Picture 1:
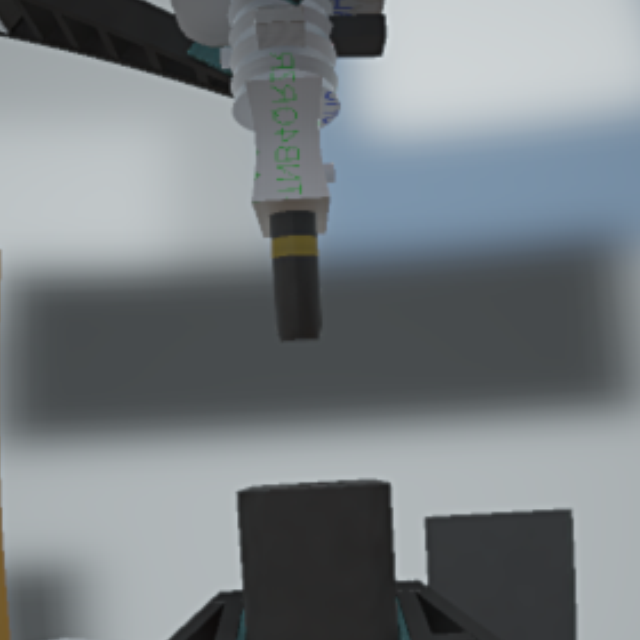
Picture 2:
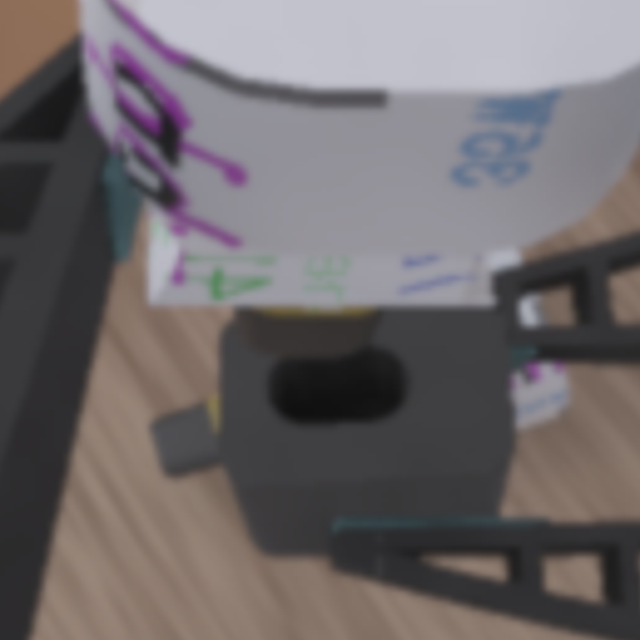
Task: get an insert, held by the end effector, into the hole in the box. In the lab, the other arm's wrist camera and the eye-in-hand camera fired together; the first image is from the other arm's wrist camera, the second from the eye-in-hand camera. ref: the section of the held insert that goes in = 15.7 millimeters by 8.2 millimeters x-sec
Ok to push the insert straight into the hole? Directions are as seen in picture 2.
No. Tilt the insert's back end 7.0° left, pivoting on its leading end. Shift the insert 3.0 mm right and 1.4 mm away from the camera. Then push it straight in.
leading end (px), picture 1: [300, 341]
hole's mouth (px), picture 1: [318, 483]
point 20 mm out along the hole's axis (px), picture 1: [311, 369]
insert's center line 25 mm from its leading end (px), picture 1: [292, 205]
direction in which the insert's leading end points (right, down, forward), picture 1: [0.06, 0.98, 0.19]
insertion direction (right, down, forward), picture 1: [0.06, 1.00, 0.07]
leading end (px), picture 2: [304, 327]
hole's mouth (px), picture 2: [338, 385]
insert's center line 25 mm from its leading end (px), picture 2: [322, 236]
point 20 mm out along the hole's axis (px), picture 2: [331, 330]
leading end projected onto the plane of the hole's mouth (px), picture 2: [315, 398]
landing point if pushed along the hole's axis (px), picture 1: [308, 483]
